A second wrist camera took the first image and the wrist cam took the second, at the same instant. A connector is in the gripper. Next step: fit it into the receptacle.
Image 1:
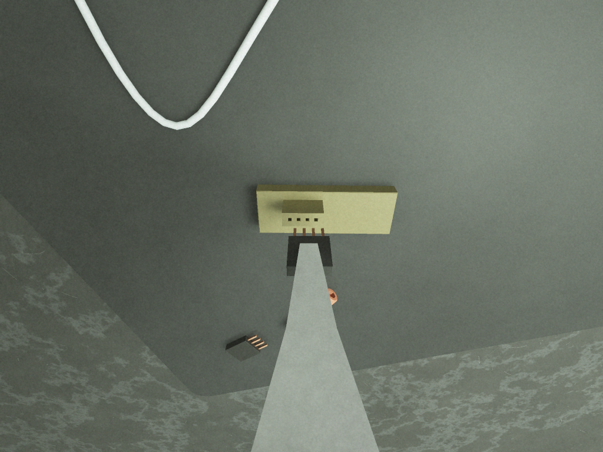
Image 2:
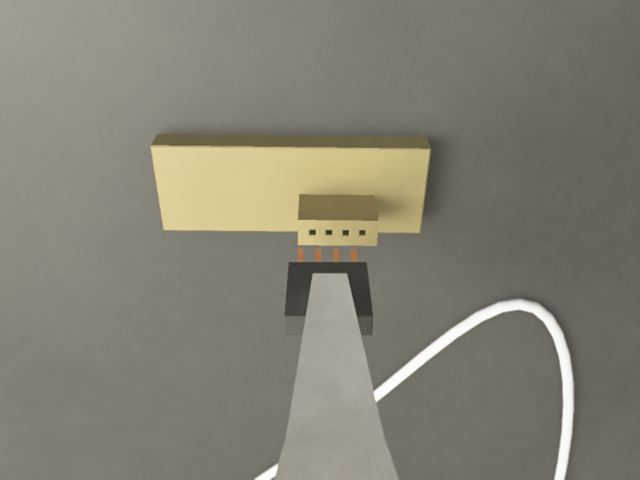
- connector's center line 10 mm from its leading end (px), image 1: x=308, y=240
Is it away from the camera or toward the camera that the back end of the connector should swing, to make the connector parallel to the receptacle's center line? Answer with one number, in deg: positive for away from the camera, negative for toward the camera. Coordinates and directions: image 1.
-2
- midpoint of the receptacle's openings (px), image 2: x=337, y=233
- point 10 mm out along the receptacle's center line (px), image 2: x=338, y=251
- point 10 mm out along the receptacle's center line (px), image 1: x=302, y=229
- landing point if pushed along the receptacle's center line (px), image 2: x=326, y=232
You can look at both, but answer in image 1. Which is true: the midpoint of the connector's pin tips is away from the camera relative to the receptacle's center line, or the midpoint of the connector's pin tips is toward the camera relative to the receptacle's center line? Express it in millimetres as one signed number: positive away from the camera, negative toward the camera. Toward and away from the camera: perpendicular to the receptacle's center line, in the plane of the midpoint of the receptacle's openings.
0.1
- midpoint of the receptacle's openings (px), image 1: x=302, y=219
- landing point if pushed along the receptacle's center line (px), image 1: x=308, y=220
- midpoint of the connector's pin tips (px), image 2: x=327, y=250
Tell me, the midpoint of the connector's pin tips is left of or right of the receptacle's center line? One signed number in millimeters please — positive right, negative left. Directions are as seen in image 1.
3.3
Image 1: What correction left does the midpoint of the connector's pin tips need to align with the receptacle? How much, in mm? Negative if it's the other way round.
3.3
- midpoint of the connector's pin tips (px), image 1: x=308, y=229
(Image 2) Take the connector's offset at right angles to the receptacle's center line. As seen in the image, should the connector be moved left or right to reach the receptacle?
Right
